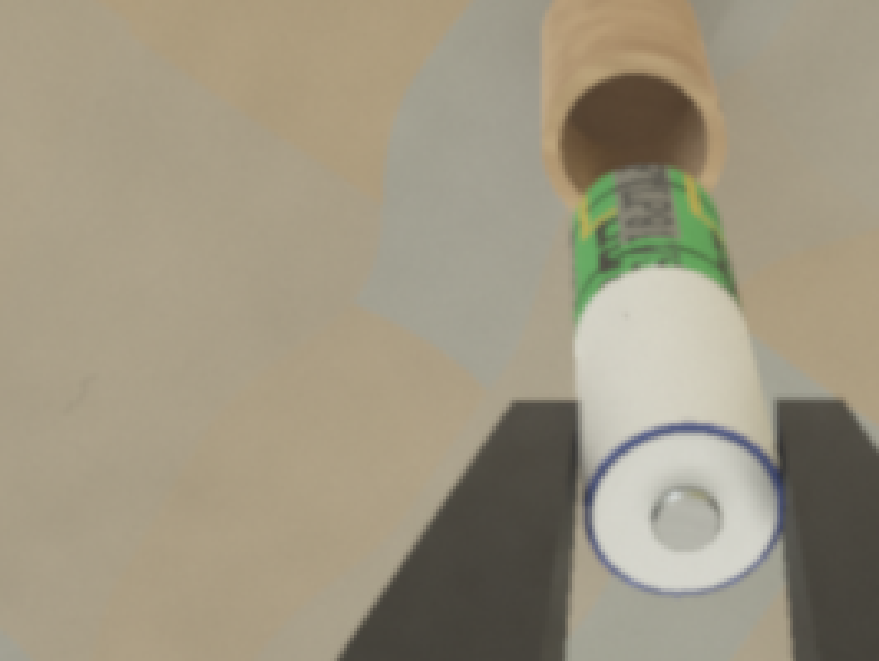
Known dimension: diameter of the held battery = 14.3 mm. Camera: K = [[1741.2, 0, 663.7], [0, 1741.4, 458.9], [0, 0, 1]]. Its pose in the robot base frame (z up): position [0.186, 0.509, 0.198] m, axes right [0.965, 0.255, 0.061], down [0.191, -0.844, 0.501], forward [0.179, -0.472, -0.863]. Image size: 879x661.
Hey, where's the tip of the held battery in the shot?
[645, 234]
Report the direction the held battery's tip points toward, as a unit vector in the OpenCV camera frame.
[-0.06, -0.50, 0.86]
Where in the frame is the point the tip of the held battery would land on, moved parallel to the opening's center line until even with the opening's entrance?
[640, 190]
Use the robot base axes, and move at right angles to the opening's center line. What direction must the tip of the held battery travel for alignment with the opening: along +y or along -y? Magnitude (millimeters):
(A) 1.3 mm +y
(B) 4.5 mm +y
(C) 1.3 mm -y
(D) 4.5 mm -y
B
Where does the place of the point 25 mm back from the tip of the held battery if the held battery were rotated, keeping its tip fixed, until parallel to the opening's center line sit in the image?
[661, 353]
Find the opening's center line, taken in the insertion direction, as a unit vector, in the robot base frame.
[0.00, 0.00, -1.00]
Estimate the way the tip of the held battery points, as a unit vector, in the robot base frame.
[0.00, 0.00, -1.00]
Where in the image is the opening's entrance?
[634, 145]
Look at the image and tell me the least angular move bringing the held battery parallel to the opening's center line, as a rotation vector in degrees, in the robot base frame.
[0, 0, 0]
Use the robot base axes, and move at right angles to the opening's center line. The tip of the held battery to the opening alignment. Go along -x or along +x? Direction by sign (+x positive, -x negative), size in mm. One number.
-1.7
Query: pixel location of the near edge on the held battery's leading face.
[636, 163]
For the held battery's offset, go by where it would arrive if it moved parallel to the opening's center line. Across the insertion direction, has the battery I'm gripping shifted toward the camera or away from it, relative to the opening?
It has shifted away from the camera.
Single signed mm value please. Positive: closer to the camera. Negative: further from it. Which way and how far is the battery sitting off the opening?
-4.8
